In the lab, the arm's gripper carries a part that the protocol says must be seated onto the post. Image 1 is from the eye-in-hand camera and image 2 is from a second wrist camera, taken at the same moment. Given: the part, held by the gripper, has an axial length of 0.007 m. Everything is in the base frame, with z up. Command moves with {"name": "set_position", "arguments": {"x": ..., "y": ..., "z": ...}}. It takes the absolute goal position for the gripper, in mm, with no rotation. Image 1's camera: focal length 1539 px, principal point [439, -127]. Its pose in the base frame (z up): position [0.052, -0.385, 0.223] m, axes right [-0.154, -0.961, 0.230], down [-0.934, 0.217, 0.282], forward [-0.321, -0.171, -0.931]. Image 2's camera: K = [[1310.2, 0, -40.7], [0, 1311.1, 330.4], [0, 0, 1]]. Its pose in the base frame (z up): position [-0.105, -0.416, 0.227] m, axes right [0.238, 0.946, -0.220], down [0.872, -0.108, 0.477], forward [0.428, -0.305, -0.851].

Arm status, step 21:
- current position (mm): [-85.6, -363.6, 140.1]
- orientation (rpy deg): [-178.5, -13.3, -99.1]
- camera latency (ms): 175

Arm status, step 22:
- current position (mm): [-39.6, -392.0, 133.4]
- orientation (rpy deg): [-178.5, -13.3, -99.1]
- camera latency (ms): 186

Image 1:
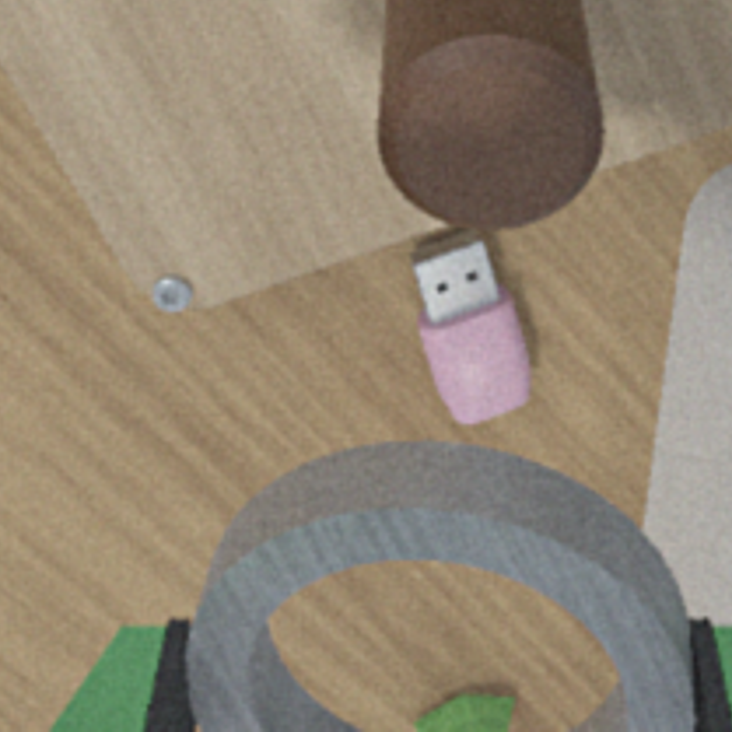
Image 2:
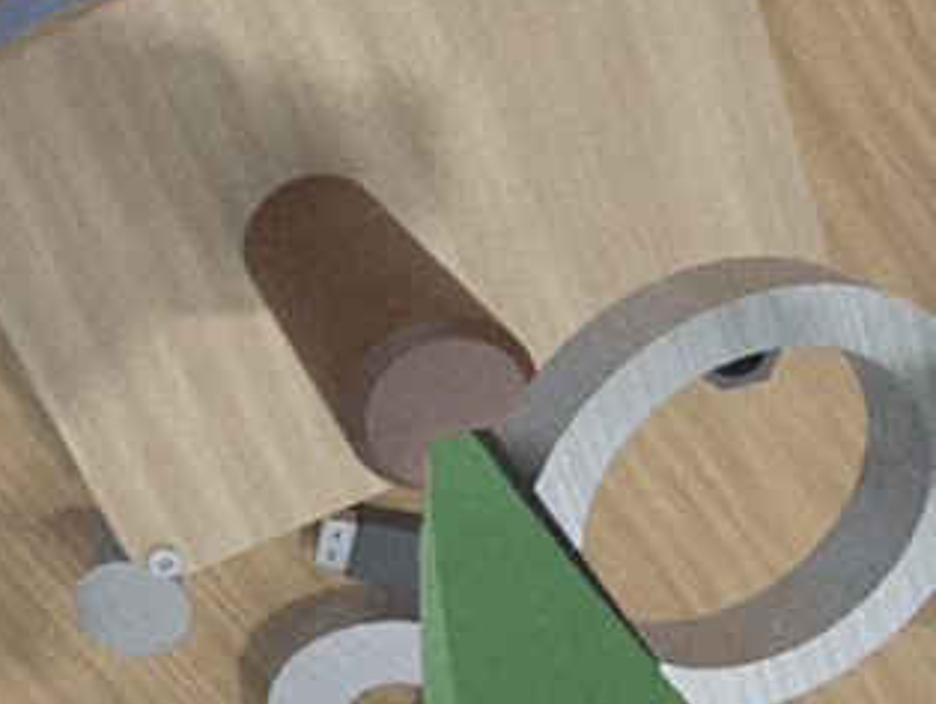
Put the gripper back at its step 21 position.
{"name": "set_position", "arguments": {"x": -85.6, "y": -363.6, "z": 140.1}}
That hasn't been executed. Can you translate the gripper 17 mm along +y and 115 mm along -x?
{"name": "set_position", "arguments": {"x": -154.6, "y": -375.0, "z": 133.4}}
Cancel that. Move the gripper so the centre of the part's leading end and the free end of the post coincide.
{"name": "set_position", "arguments": {"x": -22.9, "y": -408.6, "z": 95.0}}
